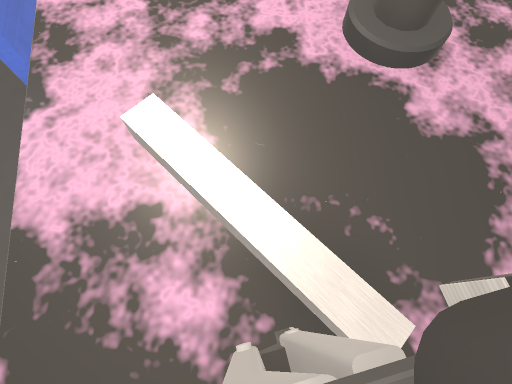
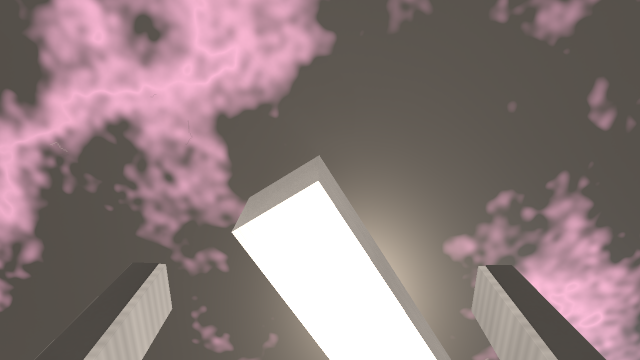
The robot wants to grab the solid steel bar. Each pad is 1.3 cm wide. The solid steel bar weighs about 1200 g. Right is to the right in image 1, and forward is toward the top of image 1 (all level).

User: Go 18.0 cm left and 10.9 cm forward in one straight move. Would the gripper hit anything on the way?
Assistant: No.
